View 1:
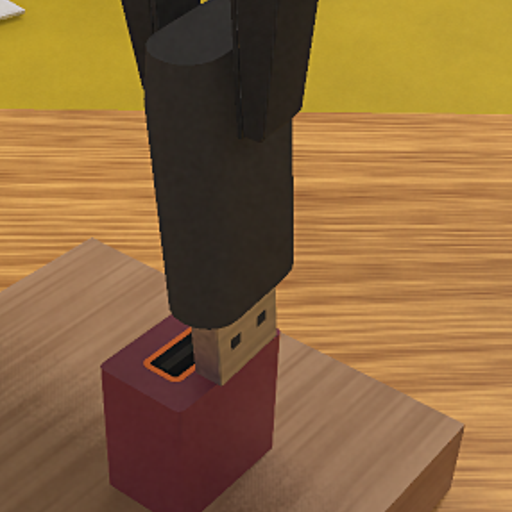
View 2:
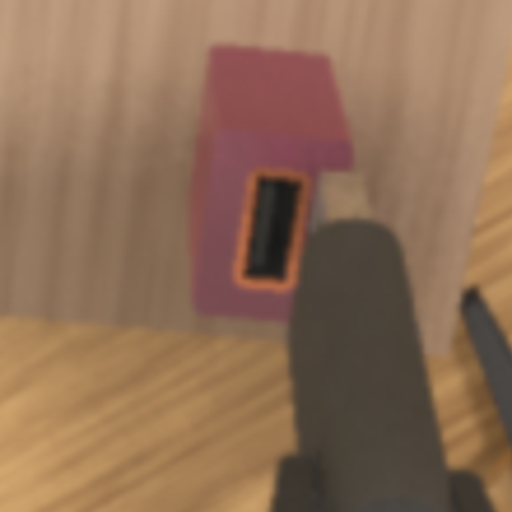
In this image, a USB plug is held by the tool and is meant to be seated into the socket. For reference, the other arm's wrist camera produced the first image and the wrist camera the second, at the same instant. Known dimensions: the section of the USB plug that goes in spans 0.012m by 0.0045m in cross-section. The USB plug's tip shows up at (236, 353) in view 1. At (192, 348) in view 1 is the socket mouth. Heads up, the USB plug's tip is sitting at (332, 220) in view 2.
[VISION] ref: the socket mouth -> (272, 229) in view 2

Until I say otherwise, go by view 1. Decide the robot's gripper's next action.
Tilt the USB plug's tail end 4° to the right and 5° away from the viewer, pivoting on its tip. Move the USB plug 6 mm to the left and 2 mm away from the viewer. Then push it straight in.
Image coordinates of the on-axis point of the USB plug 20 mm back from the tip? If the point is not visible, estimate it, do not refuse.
(229, 234)
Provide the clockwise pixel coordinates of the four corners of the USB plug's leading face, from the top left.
(194, 373), (251, 321), (277, 335), (221, 387)
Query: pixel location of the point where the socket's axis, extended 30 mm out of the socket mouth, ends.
(192, 148)
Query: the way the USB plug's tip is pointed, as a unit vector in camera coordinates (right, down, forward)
[0.03, 0.70, 0.71]
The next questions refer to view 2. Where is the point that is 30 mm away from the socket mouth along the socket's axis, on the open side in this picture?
(297, 404)
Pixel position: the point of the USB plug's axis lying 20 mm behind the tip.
(351, 349)
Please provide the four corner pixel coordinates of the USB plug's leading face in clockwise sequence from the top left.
(319, 169), (363, 173), (344, 269), (301, 265)
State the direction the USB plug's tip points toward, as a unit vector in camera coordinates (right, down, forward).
[0.00, -0.45, 0.89]
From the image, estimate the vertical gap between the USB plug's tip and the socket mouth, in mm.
1
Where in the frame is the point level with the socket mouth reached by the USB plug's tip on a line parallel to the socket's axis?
(331, 216)
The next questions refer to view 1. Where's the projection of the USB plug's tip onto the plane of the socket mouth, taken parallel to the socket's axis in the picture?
(236, 358)
